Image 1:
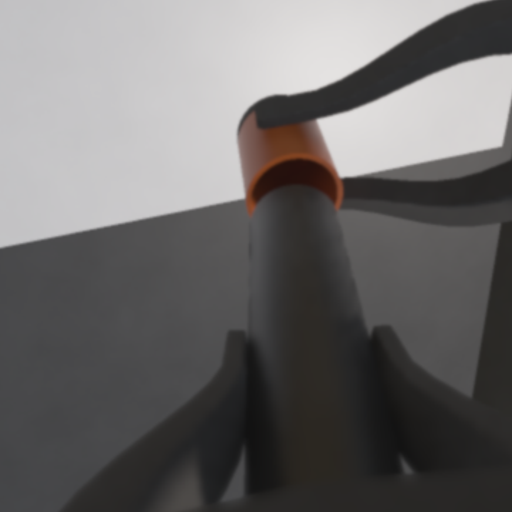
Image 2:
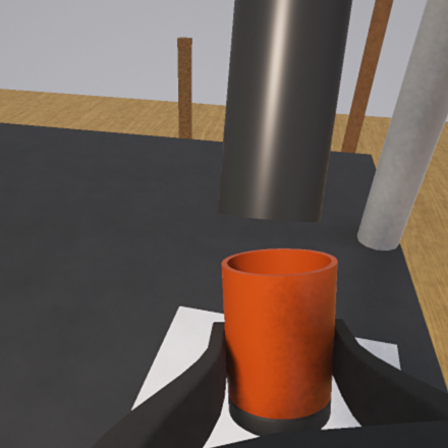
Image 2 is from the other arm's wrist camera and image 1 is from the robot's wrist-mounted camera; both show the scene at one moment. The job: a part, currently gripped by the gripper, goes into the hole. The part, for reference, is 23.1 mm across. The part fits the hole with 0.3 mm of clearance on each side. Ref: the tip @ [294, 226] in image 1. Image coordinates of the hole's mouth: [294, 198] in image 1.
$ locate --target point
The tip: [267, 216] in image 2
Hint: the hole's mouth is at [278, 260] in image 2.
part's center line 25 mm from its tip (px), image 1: [299, 277]
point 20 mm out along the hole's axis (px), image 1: [305, 240]
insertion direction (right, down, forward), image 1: [-0.04, -0.67, 0.75]
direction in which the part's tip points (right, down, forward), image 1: [0.06, -0.58, 0.82]
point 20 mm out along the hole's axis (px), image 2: [277, 169]
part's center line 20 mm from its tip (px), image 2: [278, 121]
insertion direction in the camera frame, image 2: [0.06, 0.94, 0.33]
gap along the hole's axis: 1.01 cm
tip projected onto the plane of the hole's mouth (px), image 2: [268, 259]
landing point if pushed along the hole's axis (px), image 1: [288, 206]
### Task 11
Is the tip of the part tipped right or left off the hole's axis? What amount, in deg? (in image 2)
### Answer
left, 7 deg
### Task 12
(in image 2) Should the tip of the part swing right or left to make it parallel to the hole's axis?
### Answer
right
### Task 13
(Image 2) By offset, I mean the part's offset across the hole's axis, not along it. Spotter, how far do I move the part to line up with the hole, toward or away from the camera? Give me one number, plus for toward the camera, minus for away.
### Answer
+1.5 mm
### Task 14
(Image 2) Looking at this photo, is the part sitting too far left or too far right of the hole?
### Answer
It's sitting too far left.
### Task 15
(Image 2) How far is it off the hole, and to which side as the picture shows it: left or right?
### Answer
2.3 mm to the left
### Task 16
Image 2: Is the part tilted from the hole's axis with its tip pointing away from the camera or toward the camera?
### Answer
toward
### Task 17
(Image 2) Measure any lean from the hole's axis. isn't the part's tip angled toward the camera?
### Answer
yes
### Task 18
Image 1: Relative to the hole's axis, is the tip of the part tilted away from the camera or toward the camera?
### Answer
away
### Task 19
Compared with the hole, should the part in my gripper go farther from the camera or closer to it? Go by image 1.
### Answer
It should go closer to the camera.
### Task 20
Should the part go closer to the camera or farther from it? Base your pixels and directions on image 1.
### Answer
Closer
